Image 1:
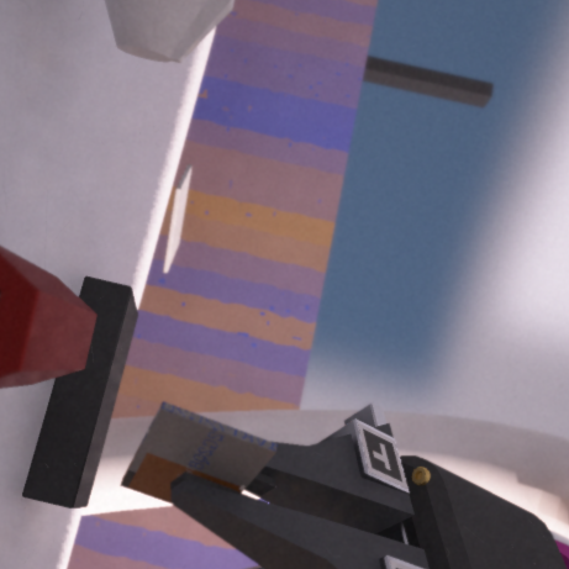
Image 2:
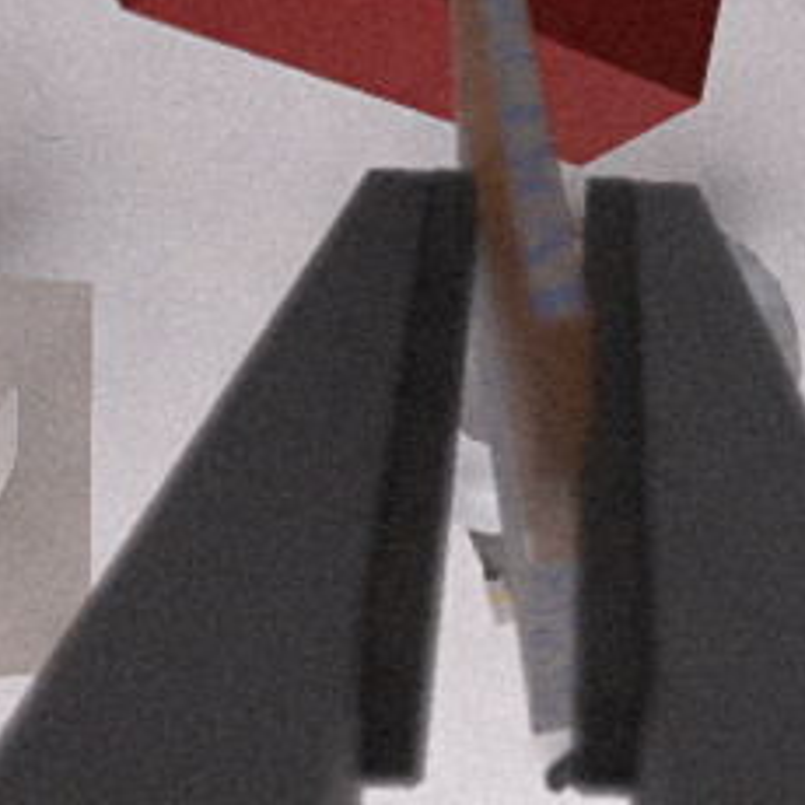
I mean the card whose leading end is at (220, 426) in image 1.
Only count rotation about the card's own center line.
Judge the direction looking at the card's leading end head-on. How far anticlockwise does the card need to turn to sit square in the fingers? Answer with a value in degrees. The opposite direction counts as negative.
12
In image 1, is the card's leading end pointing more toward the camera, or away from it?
Toward
